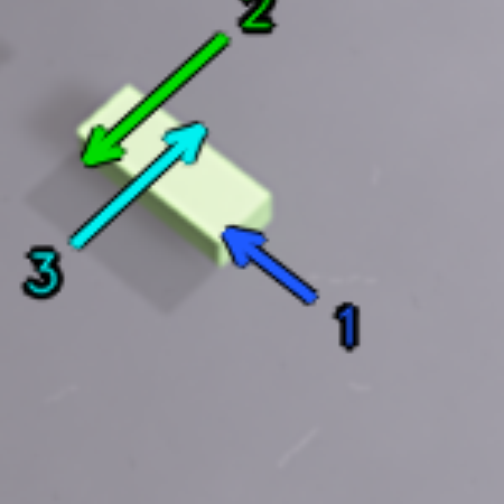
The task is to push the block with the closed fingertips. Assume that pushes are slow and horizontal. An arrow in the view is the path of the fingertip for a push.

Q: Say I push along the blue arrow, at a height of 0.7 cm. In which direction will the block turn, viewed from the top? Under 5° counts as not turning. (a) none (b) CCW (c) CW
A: a
